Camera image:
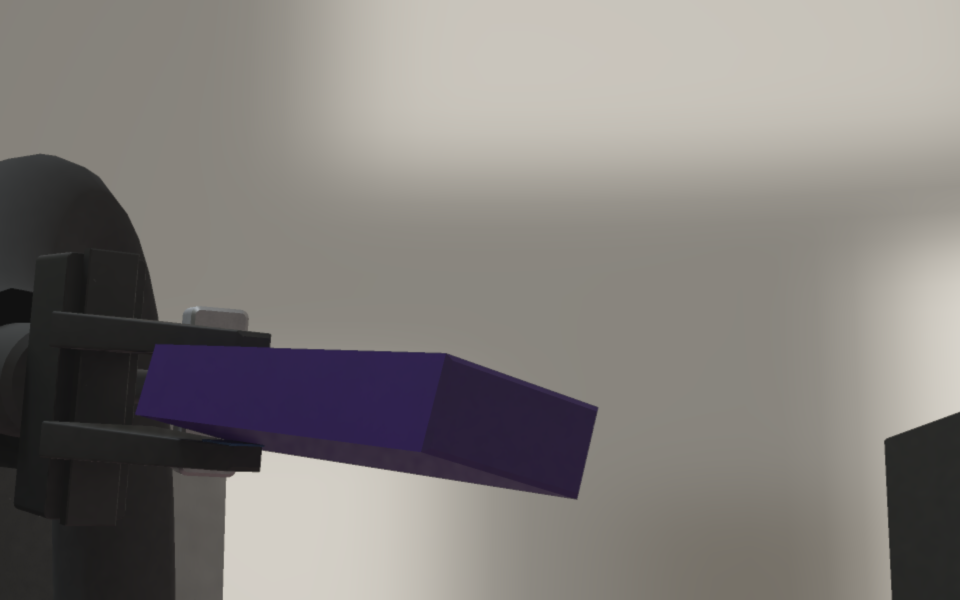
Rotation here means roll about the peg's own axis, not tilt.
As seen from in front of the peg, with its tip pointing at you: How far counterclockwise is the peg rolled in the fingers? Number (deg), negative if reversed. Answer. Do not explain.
-12

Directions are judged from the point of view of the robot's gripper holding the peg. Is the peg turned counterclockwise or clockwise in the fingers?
Counterclockwise

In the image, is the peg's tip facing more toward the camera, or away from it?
Toward
